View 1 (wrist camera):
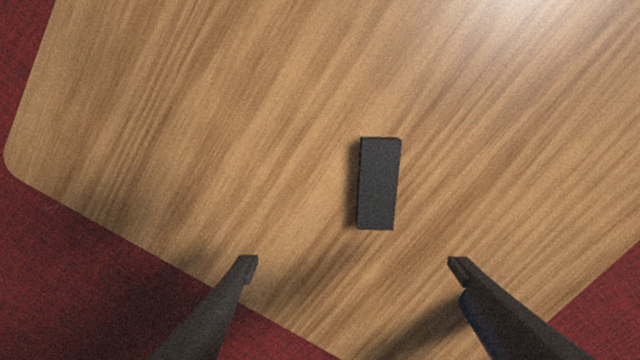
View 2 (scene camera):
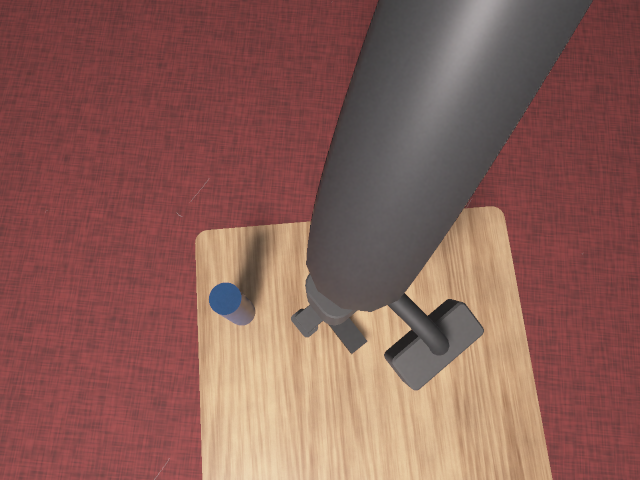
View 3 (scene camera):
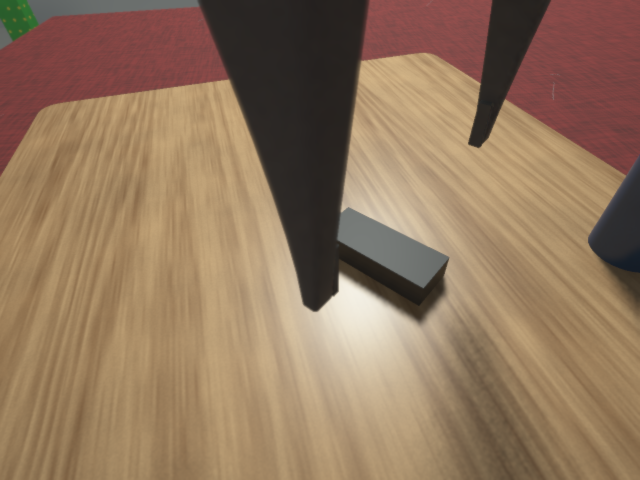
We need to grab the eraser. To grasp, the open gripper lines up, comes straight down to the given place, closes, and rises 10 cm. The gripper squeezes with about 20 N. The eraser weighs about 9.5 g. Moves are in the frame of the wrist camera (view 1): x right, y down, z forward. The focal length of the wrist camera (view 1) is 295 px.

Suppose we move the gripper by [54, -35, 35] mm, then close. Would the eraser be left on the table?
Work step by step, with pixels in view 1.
Open fingertips: [370, 178] and [519, 178]
Their height above the table: 7 mm
Way in: a finger hits the eraser at [367, 183].
Answer: Yes
